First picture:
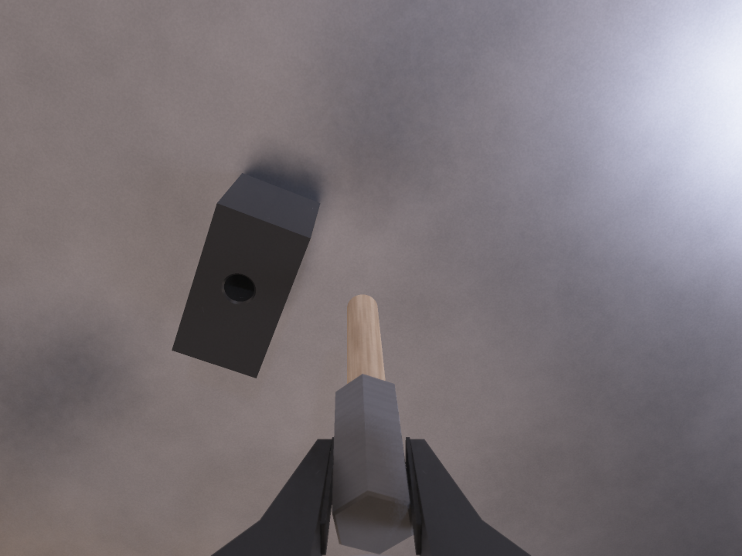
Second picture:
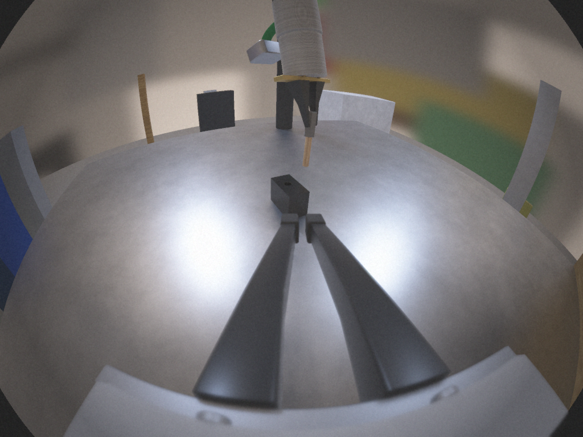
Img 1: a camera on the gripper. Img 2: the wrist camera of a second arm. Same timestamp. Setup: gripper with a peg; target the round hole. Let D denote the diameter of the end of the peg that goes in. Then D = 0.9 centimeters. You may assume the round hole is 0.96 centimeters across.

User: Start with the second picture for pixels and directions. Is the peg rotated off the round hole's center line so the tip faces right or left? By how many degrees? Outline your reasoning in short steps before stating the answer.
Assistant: Tip at (305, 165)
50 mm back along its center line: (309, 132)
If it were straight, that would be at (308, 132)
The difference has a component of 1.1 px right
At about 0.75 px/mm, that's 1.1 / 0.75 = 1.5 mm
Its back end leans asin(1.5 / 50) = 2° that way, so its tip points left
So: left, 2°
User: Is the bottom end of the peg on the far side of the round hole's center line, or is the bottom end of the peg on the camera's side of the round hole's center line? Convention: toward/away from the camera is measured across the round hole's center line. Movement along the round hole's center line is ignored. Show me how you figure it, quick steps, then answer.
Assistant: The second picture: tip at (305, 165), round hole at (287, 183)
The first picture: tip at (362, 307), round hole at (238, 289)
Let g be the gap along the axis, d the offset away from the second picture's camera, and s the offset to the right in the second picture
s ≈ 22.7 mm
In the second picture it looks 26.9 mm out along the axis: 0.88 g + 0.48 d - 0.02 s = 26.9
In the first picture it looks -10.3 mm out along the axis: 0.48 g - 0.79 d + 0.38 s = -10.3
Solving: g = 13.5 mm, d = 32.2 mm
So: far side
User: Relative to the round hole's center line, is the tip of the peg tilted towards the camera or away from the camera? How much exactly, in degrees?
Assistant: towards, 1°
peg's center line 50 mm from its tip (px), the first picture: (368, 416)
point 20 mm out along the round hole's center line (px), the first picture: (223, 319)
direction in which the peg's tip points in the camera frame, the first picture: [-0.04, -0.42, 0.91]
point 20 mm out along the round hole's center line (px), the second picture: (288, 170)
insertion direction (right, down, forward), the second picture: [-0.05, 0.79, 0.62]
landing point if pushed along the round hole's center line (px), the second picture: (304, 174)
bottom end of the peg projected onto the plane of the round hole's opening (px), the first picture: (362, 287)
